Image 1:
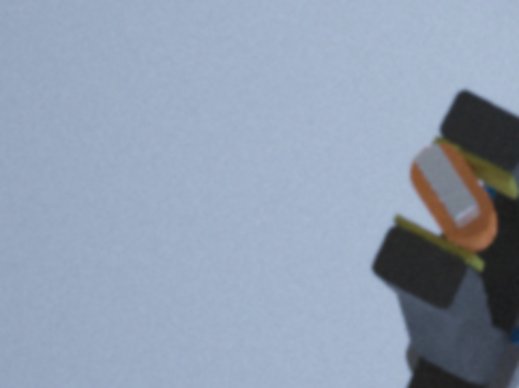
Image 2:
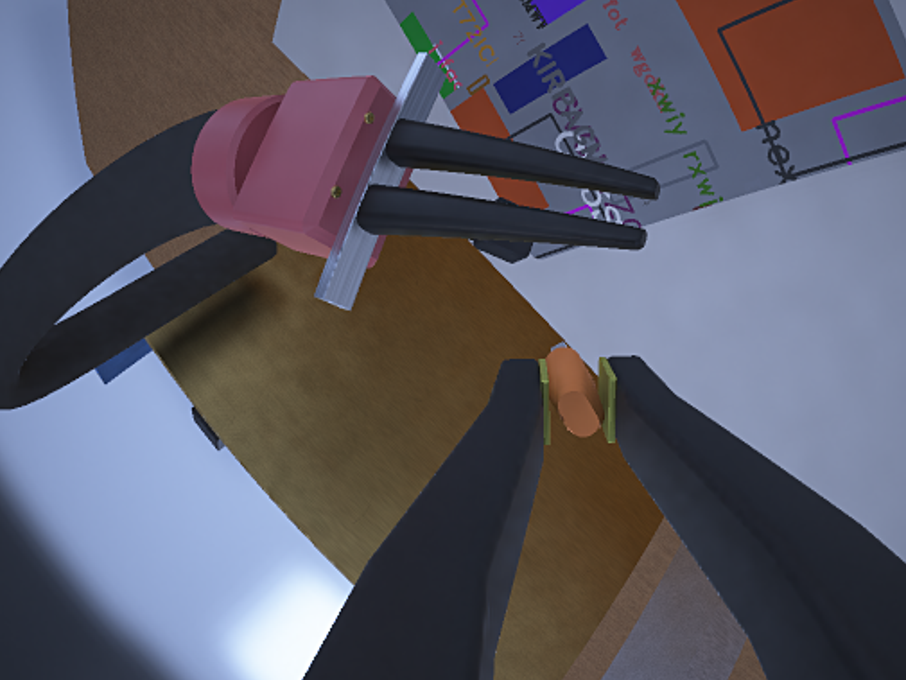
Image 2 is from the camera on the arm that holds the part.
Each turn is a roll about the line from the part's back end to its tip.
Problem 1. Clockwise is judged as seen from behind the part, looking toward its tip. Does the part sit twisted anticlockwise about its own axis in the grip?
Yes

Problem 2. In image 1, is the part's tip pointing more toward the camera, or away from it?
Toward
